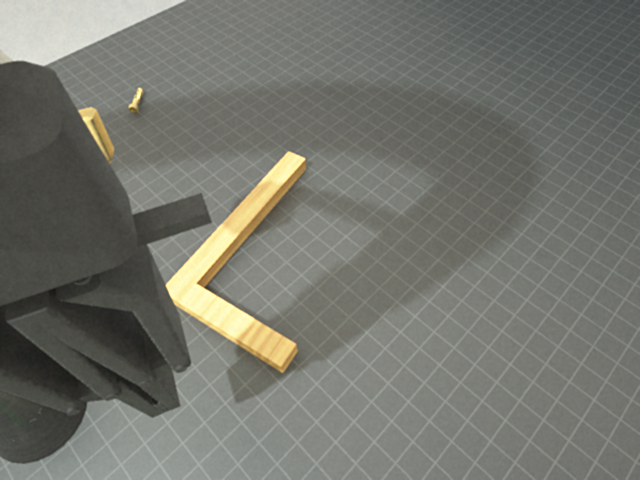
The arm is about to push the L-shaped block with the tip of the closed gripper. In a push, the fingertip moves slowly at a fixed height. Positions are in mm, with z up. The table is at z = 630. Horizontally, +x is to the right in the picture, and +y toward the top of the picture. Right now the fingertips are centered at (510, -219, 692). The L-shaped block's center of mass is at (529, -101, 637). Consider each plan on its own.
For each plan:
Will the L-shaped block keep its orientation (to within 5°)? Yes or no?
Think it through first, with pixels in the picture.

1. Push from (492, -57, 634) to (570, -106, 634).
Center of mass: (240, 255)
Path: (203, 213) to (293, 261)
Looking along the push, its line passes 18 mm left of the center of mass.
Pushing on the left turns it clockwise.
Answer: No

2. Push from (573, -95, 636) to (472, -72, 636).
Center of mass: (240, 255)
Path: (298, 248) to (174, 226)
Looking along the push, its line passes 16 mm right of the center of mass.
Pushing on the right turns it counterclockwise.
Answer: No

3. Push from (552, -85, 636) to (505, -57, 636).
Center of mass: (240, 255)
Path: (271, 238) to (218, 211)
Looking along the push, its line passes 26 mm right of the center of mass.
Pushing on the right turns it counterclockwise.
Answer: No
